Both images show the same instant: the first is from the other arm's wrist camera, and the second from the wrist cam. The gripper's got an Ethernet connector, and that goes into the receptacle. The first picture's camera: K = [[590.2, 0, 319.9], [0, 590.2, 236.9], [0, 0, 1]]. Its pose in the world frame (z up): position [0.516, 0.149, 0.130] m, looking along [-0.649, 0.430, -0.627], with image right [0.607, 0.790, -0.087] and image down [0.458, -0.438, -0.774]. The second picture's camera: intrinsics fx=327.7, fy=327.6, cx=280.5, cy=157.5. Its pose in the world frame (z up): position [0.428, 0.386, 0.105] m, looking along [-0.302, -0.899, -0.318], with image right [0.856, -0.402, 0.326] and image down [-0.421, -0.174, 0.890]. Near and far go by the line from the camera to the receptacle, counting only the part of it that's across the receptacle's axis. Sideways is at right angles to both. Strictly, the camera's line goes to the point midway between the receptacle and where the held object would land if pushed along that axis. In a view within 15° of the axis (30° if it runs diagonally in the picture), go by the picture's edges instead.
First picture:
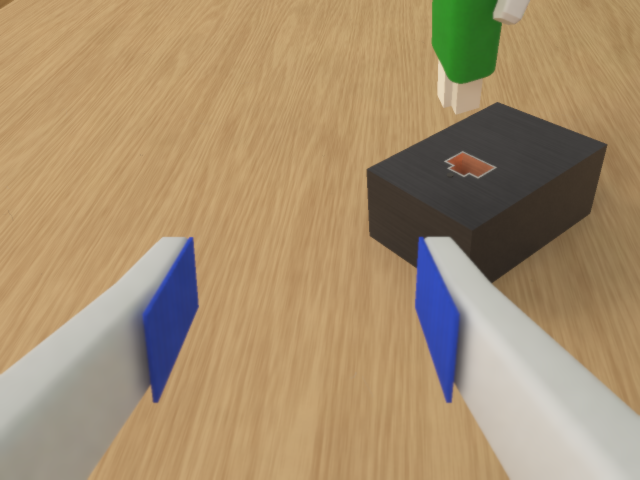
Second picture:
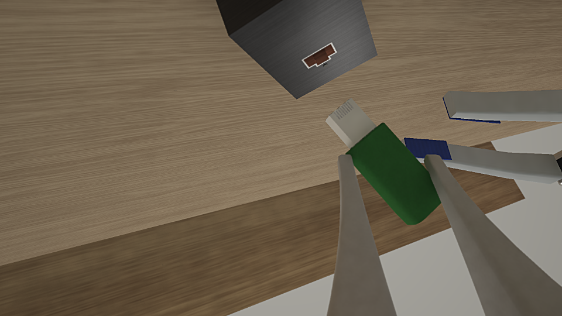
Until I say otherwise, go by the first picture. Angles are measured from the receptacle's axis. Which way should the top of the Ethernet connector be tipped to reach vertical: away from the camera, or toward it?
away
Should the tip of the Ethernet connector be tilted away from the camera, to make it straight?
No
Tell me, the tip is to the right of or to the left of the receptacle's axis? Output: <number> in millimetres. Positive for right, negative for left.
-4.3
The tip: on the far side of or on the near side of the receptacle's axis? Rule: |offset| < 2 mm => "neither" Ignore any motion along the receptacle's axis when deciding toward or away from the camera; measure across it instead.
neither
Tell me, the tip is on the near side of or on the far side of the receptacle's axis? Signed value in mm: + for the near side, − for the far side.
+1.3
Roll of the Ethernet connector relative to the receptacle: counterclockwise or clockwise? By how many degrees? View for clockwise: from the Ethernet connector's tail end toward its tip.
Clockwise, 26°
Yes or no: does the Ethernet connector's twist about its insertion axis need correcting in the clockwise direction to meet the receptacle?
No
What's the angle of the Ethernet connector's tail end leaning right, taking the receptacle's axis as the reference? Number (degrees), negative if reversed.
+1
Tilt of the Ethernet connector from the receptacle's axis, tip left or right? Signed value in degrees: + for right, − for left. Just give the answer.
-1
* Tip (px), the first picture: (459, 96)
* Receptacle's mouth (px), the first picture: (470, 164)
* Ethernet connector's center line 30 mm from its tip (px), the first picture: (466, 8)
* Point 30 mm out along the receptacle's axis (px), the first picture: (478, 68)
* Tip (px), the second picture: (337, 109)
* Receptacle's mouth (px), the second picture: (319, 56)
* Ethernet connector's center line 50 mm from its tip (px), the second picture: (425, 208)
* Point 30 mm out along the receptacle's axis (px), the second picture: (348, 120)
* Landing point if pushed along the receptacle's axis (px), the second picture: (316, 63)
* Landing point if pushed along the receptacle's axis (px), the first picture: (455, 166)
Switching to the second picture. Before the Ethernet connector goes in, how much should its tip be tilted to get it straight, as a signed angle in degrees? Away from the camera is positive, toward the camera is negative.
+16°
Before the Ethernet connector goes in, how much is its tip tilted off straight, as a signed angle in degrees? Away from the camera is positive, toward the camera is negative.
-16°
